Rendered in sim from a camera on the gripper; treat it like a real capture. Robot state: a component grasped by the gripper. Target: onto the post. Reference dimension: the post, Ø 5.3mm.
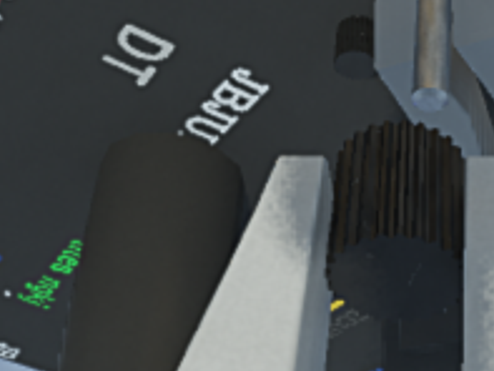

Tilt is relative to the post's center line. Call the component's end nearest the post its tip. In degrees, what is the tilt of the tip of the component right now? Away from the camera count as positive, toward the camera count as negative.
+10.8°

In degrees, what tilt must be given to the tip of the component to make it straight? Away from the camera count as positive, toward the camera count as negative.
-10.8°

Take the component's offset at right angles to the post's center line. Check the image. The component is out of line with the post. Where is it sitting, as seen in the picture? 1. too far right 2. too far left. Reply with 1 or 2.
2
